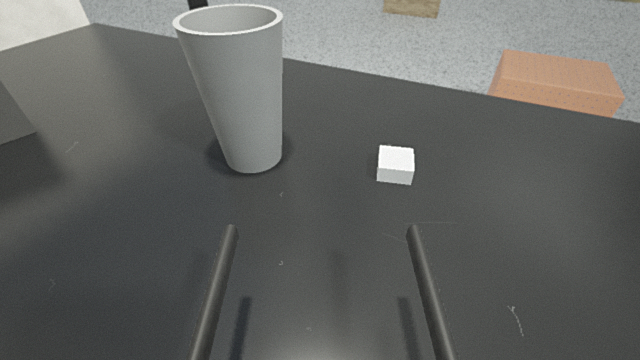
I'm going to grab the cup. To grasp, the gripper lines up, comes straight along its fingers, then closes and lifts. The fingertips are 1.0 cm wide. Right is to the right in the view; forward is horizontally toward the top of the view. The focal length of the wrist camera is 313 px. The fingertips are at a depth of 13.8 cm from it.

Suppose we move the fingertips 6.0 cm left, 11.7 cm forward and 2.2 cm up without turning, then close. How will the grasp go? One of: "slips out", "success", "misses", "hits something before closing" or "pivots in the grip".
success

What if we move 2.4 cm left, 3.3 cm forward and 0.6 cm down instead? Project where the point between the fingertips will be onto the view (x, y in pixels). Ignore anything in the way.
(275, 189)
